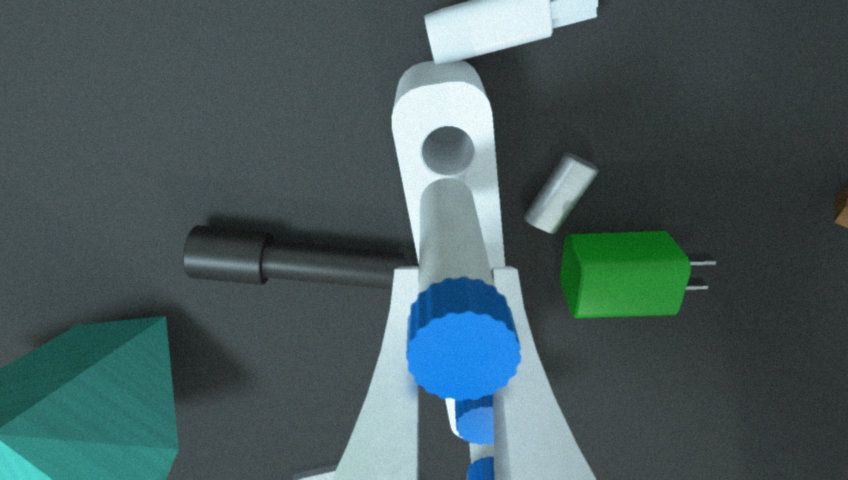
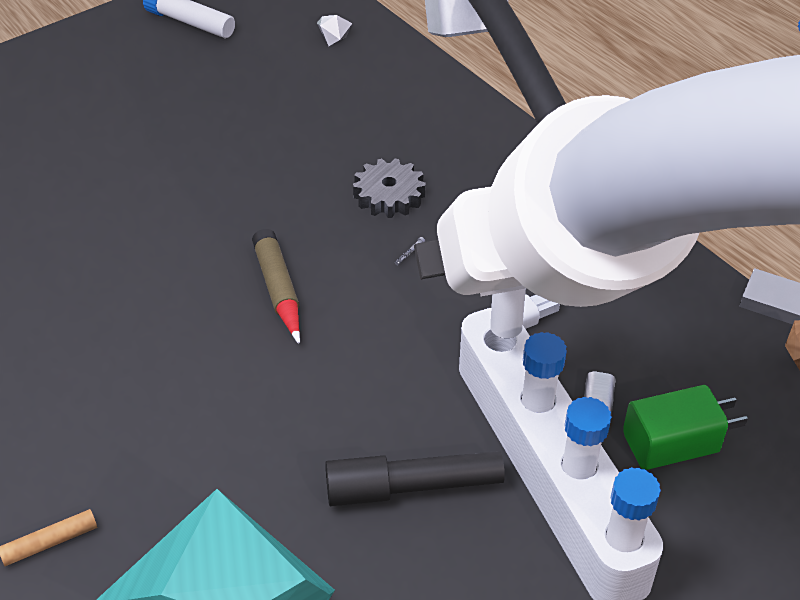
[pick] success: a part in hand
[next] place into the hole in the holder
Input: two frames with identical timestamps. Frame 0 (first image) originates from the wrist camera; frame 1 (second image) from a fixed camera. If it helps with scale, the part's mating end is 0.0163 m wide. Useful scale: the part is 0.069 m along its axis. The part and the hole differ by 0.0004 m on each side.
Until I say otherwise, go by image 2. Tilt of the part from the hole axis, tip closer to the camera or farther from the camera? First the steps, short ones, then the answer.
If it were straight, the part would be seen about 42° from end-on
It's seen about 46° from end-on
Its back end leans 46 - 42 = 4° farther from the camera, so its tip points closer to the camera
=> closer

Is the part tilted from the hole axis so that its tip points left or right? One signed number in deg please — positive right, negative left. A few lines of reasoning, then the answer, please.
Tip at [506, 328]
20 mm back along its center line: [508, 299]
If it were straight, that would be at [509, 301]
The difference has a component of 0.8 px left
At about 2.02 px/mm, that's 0.8 / 2.02 = 0.4 mm
Its back end leans asin(0.4 / 20) = 1° that way, so its tip points right
=> 1

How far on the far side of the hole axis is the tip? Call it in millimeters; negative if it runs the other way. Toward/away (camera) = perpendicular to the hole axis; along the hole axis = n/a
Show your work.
Image 2: tip at [506, 328], hole at [500, 338]
Image 1: tip at [446, 202], hole at [448, 152]
Let g be the gap along the axis, d the offset away from image 2's camera, and s the offset to the right in image 2
s ≈ 2.4 mm
In image 2 it looks 5.5 mm out along the axis: 0.67 g + 0.74 d = 5.5
In image 1 it looks 14.7 mm out along the axis: 0.37 g - 0.82 d + 0.44 s = 14.7
Solving: g = 17.7 mm, d = -8.6 mm
=> -8.6

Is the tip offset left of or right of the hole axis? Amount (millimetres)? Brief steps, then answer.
Tip at [506, 328], hole at [500, 338]
Gap along the axis ≈ 17.9 mm
Pushed straight in, it lands at [503, 351]
Its miss has a component of 4.6 px right
Scale that way ≈ 1.92 px/mm
Offset = 4.6 / 1.92 = 2.4 mm
=> right, 2.4 mm
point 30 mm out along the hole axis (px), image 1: [452, 193]
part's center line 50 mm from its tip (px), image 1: [456, 296]
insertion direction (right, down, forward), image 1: [0.00, -0.52, 0.85]
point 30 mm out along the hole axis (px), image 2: [504, 299]
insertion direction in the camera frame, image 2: [-0.01, 0.69, 0.73]
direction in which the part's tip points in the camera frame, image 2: [0.00, 0.73, 0.68]
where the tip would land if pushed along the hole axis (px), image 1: [444, 177]

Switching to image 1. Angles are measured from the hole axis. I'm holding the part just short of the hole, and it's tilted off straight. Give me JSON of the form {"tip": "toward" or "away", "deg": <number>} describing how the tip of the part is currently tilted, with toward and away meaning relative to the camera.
{"tip": "away", "deg": 4}

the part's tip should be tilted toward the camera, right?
yes
